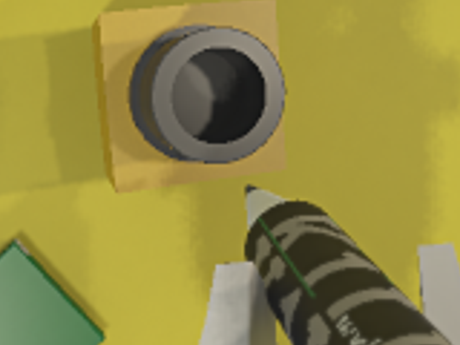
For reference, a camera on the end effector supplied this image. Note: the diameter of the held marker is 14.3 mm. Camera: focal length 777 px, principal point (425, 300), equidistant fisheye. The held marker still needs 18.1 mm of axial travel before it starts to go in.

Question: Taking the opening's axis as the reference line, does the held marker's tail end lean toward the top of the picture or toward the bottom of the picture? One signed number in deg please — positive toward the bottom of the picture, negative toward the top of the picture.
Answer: 9
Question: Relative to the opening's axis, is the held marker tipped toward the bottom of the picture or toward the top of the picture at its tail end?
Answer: Down
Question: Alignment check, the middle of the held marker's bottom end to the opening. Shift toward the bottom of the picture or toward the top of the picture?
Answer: Up
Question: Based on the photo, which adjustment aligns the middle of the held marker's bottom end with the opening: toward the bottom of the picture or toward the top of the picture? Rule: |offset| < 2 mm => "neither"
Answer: Up
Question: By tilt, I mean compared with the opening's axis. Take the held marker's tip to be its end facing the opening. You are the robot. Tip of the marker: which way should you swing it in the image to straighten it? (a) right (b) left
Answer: b
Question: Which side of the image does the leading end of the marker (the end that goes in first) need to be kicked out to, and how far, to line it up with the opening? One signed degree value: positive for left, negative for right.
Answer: 2°
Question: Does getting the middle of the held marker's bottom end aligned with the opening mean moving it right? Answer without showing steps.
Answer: No
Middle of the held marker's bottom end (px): (248, 188)
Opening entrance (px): (219, 95)
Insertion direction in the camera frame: [-0.45, -0.27, 0.85]
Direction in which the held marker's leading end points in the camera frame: [-0.41, -0.41, 0.81]
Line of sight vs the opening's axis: 12°
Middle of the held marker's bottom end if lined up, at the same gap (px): (239, 97)
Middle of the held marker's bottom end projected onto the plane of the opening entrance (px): (227, 176)
